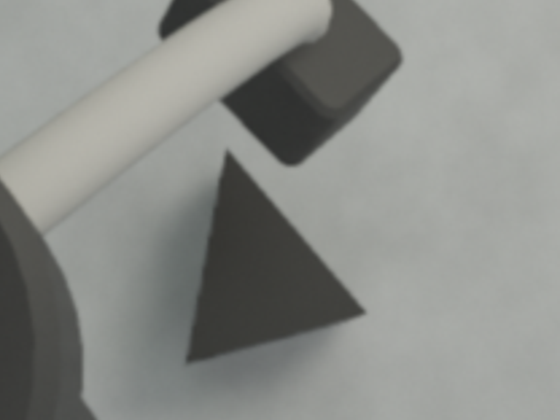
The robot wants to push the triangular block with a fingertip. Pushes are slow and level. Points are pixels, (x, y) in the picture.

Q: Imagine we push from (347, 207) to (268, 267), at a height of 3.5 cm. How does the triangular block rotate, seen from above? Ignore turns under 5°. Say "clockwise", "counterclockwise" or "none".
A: none
